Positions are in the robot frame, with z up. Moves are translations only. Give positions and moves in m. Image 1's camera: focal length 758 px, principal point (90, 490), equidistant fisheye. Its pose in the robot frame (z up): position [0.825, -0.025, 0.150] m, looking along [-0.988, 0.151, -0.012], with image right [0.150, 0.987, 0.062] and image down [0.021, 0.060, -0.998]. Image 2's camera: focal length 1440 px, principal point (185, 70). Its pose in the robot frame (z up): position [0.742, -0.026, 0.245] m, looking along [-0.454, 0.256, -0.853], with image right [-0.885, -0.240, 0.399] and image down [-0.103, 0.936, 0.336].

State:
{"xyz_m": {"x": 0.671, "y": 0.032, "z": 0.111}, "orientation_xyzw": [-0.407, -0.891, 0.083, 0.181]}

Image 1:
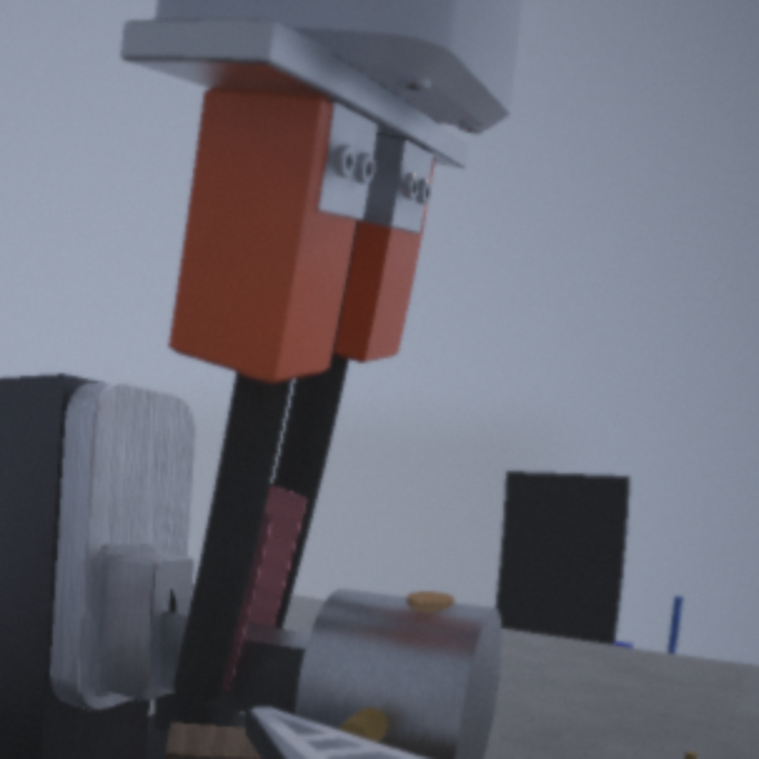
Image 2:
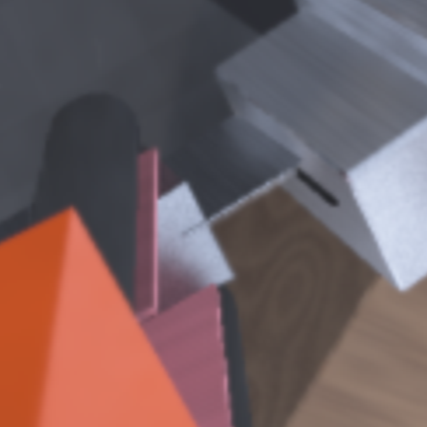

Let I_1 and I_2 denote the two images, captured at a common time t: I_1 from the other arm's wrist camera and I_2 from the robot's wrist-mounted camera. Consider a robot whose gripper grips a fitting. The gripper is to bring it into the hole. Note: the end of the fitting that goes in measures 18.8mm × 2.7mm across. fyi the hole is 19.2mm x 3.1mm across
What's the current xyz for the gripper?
{"x": 0.671, "y": 0.032, "z": 0.111}
